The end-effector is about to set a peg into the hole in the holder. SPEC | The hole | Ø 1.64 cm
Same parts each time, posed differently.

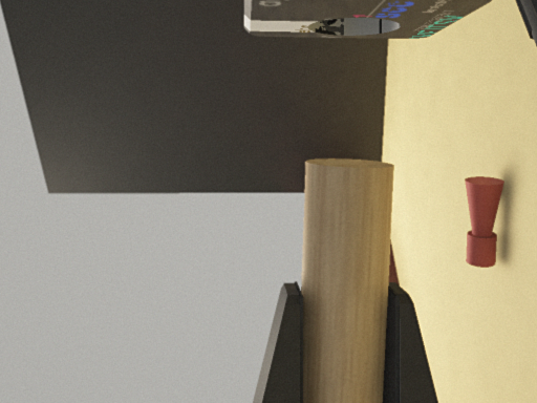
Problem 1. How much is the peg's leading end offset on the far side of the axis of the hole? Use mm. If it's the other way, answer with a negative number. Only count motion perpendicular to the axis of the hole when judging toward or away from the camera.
+2
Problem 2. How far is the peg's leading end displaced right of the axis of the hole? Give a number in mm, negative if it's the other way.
0
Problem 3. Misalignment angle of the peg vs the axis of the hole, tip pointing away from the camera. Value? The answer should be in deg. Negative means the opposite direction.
-4
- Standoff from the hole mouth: 24 mm

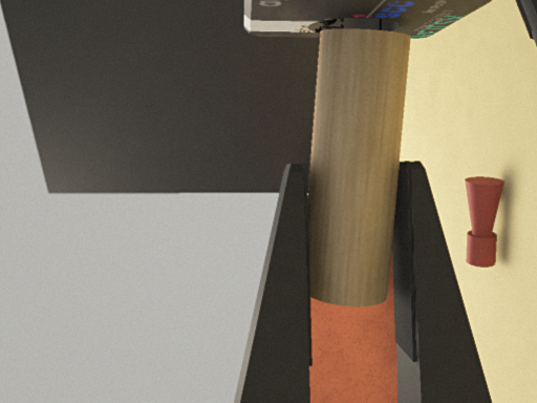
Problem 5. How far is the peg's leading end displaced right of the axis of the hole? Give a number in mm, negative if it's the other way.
+2
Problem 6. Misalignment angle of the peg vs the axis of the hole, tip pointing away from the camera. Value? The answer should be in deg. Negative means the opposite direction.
-4
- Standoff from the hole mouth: 1 mm

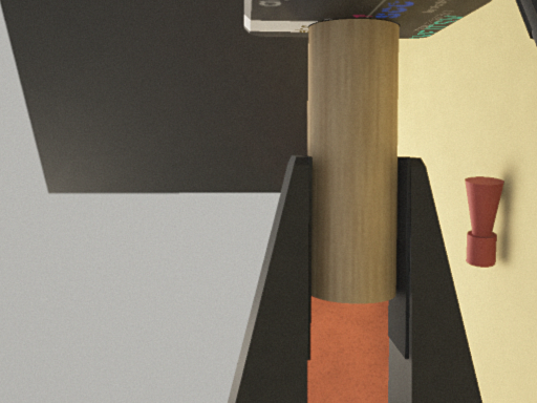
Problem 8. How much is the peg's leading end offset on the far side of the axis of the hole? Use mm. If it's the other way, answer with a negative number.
0
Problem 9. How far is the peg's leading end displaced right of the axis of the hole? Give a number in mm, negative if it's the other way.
0
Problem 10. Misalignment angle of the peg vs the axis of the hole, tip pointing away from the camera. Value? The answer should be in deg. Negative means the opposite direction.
0
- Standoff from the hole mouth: 0 mm

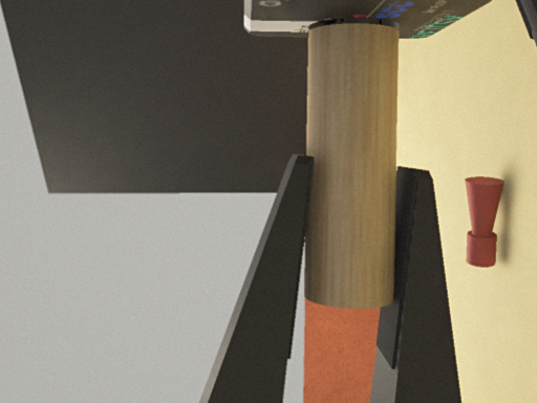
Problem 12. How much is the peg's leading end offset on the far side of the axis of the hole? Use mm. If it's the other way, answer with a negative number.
0
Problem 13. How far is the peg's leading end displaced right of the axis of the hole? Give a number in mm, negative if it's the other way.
0
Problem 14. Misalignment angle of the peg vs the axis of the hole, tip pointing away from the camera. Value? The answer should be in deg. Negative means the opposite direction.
0
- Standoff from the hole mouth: 1 mm

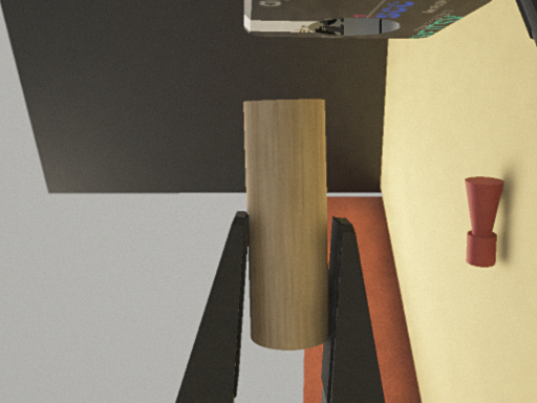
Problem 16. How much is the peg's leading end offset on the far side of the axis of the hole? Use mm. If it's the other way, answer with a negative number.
+10
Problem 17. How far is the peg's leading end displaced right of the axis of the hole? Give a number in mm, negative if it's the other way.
-13
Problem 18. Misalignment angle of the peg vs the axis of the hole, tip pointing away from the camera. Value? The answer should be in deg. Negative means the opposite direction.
-3
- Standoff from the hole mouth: 12 mm

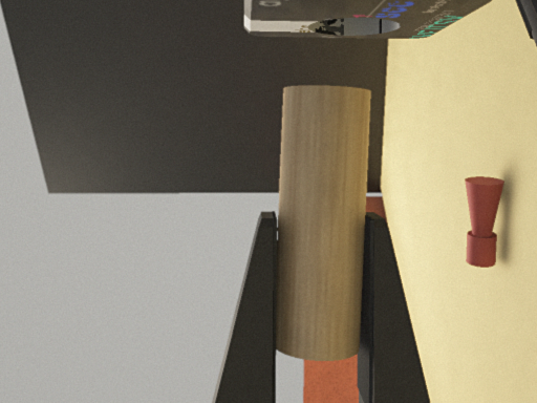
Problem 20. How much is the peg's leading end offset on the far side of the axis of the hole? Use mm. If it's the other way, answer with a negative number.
+3
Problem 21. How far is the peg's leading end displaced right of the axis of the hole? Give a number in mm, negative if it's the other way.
-5
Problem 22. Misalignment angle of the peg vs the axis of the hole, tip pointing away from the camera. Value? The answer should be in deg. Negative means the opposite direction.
+1
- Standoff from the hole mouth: 11 mm

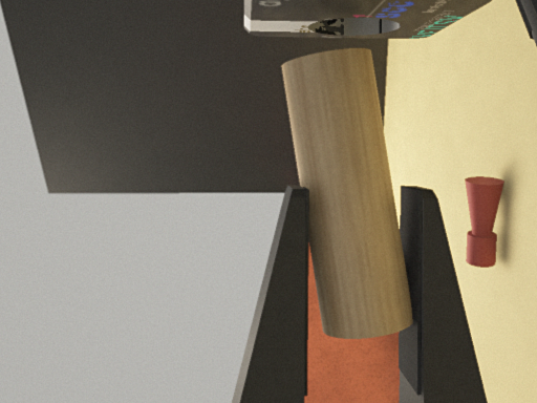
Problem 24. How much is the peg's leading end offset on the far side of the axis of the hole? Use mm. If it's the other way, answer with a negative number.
-1
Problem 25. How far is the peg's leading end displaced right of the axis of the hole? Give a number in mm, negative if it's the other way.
-5
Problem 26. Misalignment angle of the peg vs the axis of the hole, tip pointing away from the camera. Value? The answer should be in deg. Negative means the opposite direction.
+1
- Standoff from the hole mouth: 6 mm

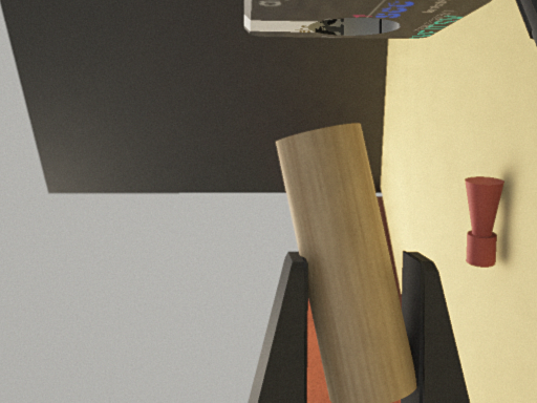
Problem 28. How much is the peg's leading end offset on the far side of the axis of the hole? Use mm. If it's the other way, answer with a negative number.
+3
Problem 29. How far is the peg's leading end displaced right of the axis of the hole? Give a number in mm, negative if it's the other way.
-6
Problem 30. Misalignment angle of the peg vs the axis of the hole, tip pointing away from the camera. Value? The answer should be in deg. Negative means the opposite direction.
+4
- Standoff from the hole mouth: 19 mm
